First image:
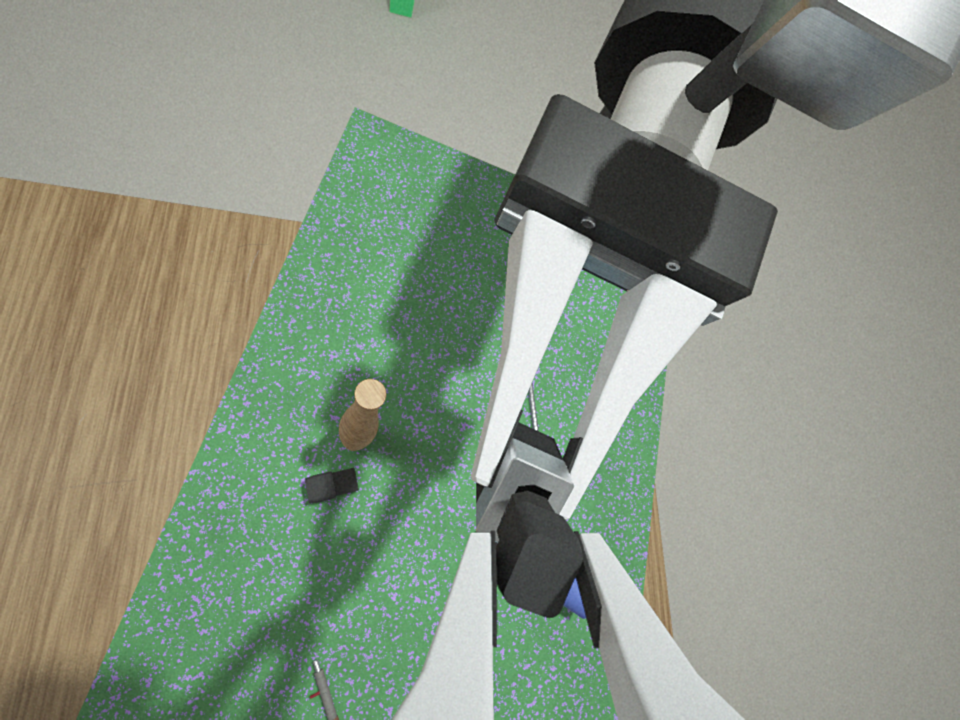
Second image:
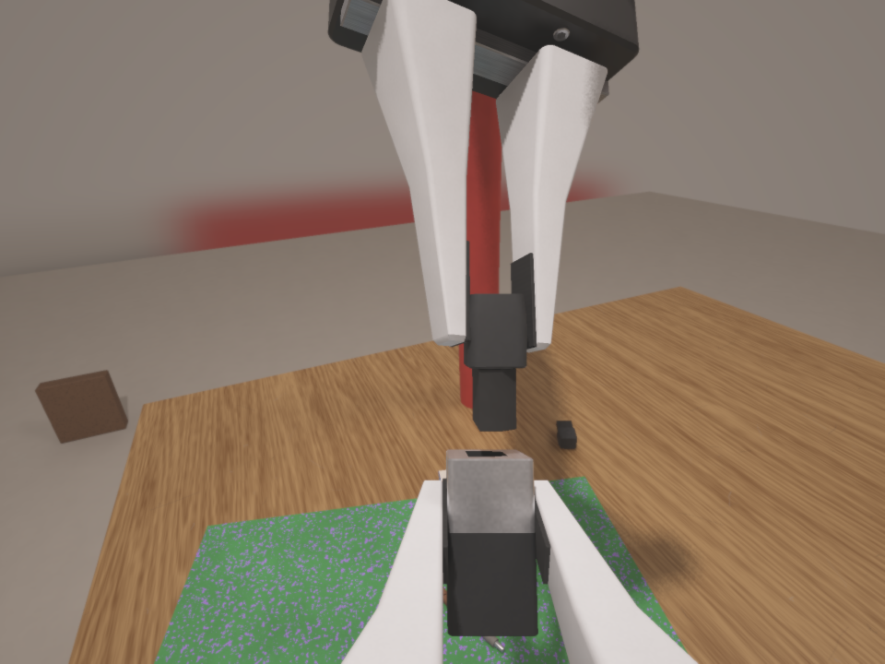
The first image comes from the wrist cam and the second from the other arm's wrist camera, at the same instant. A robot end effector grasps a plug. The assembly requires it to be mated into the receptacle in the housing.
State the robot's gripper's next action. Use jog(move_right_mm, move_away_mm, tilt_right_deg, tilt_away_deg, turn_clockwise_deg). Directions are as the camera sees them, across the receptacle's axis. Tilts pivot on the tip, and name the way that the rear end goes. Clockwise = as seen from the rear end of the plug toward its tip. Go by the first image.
jog(2.0, 1.4, -5, 7, 2)
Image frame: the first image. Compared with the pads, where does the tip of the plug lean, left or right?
left
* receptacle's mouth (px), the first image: [524, 509]
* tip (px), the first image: [519, 518]
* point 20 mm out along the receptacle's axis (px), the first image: [531, 543]
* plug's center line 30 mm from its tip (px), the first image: [538, 563]
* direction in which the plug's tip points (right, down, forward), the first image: [-0.07, -0.07, 0.99]
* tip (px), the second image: [494, 425]
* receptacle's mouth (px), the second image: [485, 453]
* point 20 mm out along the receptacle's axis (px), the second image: [484, 381]
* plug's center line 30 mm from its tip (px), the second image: [493, 319]
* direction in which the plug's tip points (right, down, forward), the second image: [0.01, 1.00, 0.00]
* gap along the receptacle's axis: 8 mm
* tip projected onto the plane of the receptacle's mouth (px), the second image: [494, 453]
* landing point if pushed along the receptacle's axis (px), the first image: [517, 506]
